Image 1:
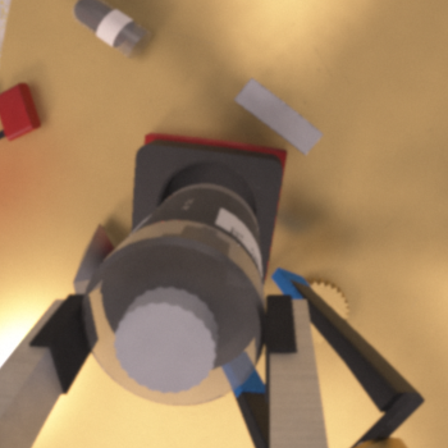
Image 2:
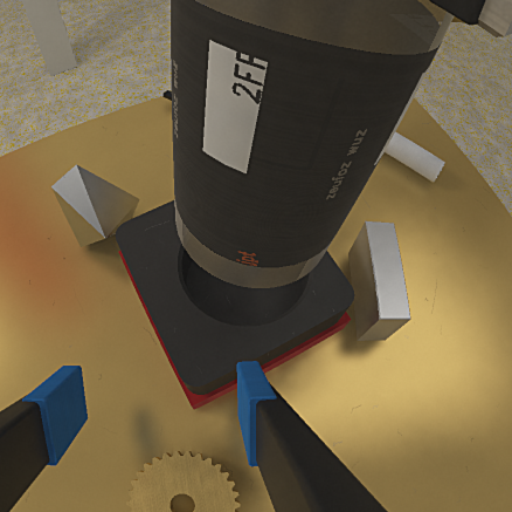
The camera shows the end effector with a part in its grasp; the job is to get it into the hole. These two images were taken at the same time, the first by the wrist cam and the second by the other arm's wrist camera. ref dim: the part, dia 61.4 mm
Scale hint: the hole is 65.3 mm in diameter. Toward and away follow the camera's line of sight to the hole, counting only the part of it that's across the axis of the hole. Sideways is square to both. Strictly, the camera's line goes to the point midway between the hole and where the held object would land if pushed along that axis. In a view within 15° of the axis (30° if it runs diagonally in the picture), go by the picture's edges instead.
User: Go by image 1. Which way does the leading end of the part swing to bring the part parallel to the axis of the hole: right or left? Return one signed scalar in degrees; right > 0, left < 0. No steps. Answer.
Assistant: 0
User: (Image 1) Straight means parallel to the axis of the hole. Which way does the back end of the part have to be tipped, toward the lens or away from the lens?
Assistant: Away from the lens
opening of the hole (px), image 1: (207, 211)
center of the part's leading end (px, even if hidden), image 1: (205, 236)
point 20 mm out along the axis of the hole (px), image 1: (203, 220)
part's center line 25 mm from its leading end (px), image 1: (200, 248)
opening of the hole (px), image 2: (246, 260)
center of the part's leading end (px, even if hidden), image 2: (253, 219)
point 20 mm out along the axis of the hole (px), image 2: (247, 239)
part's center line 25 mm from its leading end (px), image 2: (264, 178)
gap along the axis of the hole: 44 mm
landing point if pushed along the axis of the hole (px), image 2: (248, 269)
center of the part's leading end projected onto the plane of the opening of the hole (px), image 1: (214, 214)
